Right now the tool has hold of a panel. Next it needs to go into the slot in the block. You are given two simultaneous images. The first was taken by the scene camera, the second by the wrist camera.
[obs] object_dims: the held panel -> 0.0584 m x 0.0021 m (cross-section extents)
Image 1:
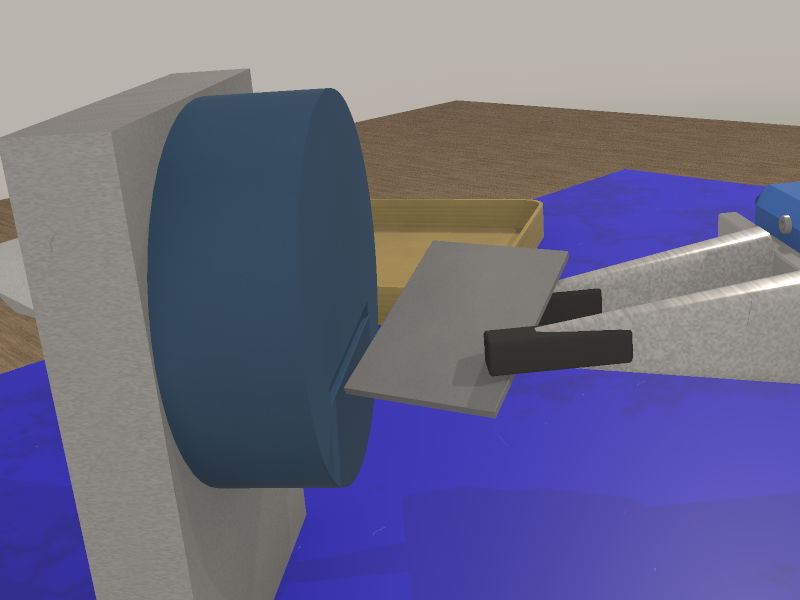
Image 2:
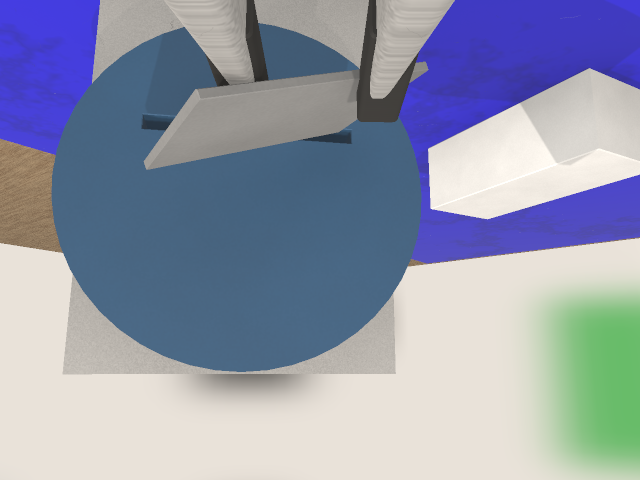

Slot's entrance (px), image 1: (351, 347)
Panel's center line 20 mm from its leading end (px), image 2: (285, 115)
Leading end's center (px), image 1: (392, 311)
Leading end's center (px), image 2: (251, 145)
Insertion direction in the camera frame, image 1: [-0.99, 0.03, 0.14]
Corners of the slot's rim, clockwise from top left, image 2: (142, 113), (351, 129), (351, 143), (141, 128)

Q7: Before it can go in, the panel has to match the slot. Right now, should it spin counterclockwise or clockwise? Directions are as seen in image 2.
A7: clockwise

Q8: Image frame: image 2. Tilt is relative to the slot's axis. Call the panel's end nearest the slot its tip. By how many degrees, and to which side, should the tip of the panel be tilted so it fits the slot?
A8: 20° to the right

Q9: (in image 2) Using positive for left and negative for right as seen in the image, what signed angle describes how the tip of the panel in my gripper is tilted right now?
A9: 20°
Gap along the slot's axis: 11.9 mm
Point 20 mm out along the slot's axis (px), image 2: (254, 96)
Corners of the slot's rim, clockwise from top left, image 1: (367, 301), (368, 315), (331, 404), (329, 388)
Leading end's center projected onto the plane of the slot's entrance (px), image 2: (249, 161)

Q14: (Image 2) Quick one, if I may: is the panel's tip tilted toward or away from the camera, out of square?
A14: Toward

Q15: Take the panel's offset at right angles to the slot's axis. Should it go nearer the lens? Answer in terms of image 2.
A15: No

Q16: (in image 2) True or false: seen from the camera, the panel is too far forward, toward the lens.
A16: True

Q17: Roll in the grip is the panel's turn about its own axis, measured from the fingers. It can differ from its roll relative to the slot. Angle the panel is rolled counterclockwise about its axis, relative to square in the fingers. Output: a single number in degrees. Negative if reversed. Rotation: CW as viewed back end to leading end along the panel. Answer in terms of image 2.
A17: 22
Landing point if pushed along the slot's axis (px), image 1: (347, 313)
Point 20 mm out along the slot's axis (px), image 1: (424, 345)
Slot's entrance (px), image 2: (250, 129)
